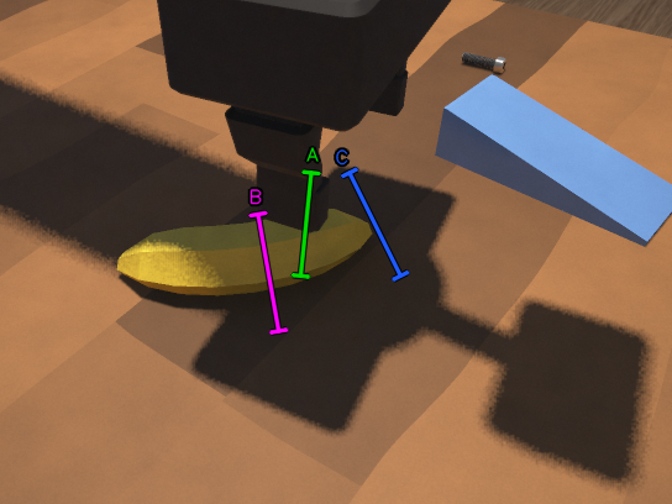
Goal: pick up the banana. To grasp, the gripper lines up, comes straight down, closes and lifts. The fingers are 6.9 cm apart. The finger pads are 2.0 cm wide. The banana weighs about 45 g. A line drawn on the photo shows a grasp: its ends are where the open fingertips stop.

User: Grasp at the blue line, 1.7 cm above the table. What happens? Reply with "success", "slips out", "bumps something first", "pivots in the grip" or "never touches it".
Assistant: slips out
